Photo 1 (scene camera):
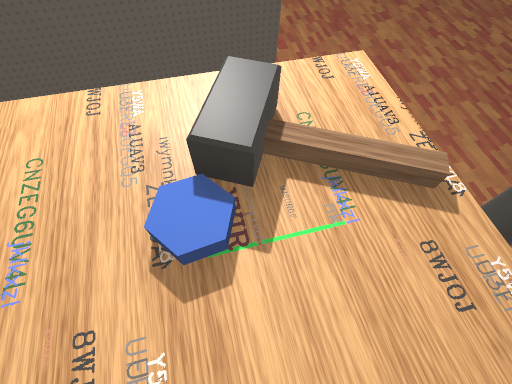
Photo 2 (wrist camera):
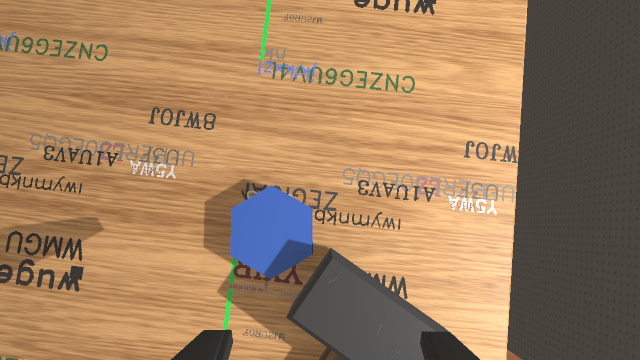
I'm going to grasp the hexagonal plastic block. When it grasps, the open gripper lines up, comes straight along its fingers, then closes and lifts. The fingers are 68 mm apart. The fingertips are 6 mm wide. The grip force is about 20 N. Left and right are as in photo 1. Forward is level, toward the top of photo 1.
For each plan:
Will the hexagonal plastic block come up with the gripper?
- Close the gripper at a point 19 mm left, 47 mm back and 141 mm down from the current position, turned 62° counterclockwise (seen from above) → Yes.
